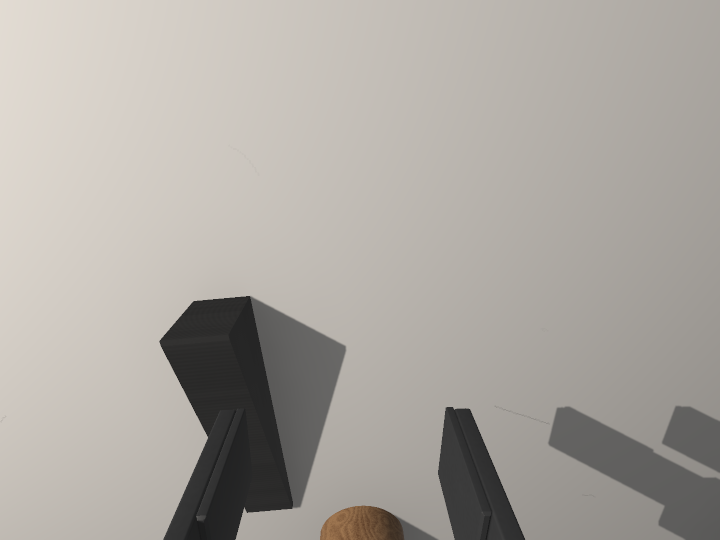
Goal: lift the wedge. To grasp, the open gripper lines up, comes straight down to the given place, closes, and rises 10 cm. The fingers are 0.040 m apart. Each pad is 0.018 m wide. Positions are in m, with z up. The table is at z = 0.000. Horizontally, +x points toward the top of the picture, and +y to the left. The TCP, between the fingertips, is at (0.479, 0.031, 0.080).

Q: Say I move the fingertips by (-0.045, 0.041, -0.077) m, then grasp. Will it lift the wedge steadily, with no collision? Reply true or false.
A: true

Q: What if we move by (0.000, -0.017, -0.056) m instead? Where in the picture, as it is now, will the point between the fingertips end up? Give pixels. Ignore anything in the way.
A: (395, 314)
